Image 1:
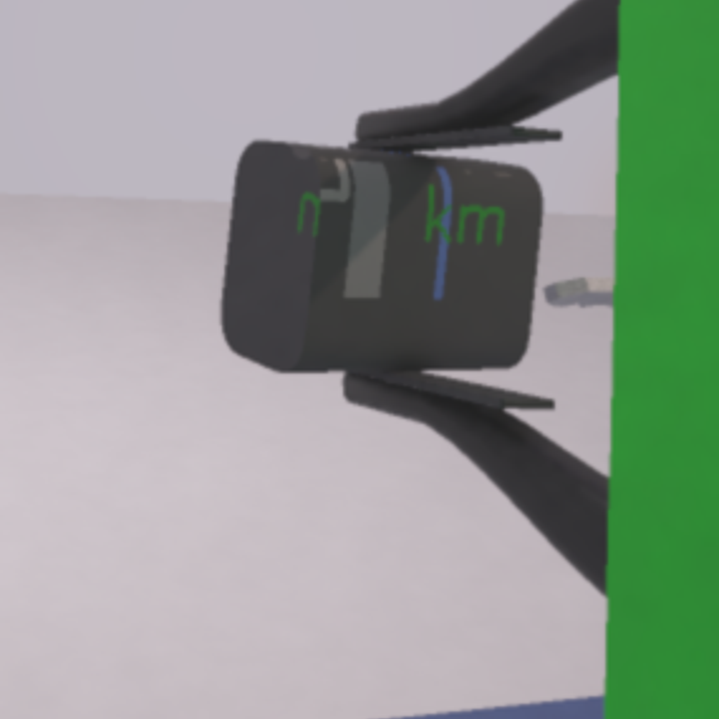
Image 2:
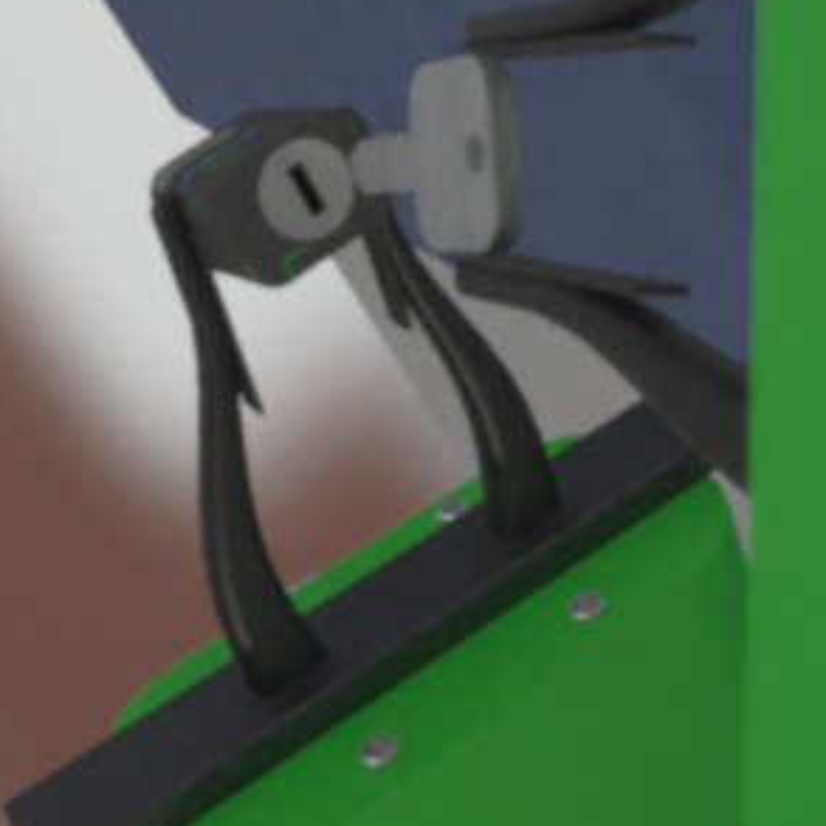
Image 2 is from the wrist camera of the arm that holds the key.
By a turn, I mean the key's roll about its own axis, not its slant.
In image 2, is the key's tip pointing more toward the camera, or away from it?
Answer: away
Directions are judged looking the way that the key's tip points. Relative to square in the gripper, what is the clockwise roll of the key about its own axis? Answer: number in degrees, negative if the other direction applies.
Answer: -6
